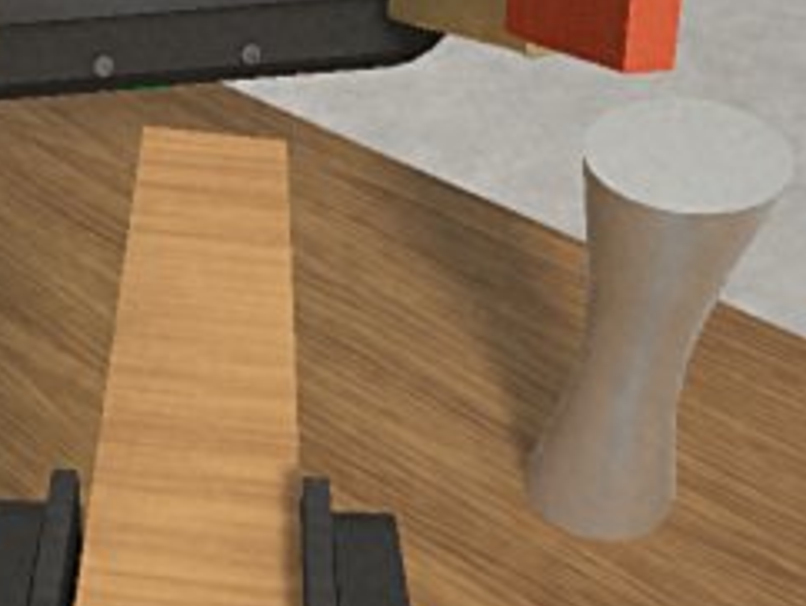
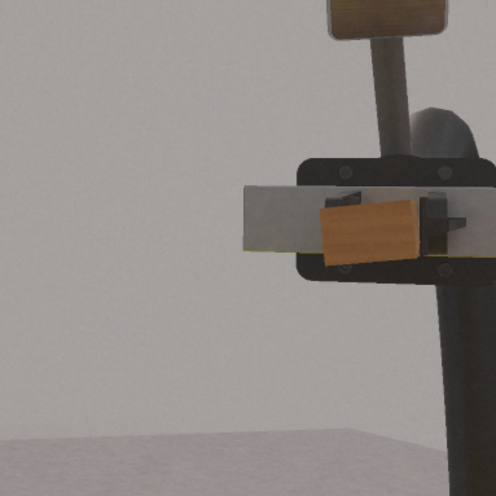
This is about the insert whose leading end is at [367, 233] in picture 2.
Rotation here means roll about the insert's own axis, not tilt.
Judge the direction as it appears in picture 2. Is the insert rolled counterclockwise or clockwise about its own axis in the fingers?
counterclockwise

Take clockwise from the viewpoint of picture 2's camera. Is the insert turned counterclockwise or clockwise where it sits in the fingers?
counterclockwise

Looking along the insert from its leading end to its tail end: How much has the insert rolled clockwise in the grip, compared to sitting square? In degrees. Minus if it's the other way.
-7
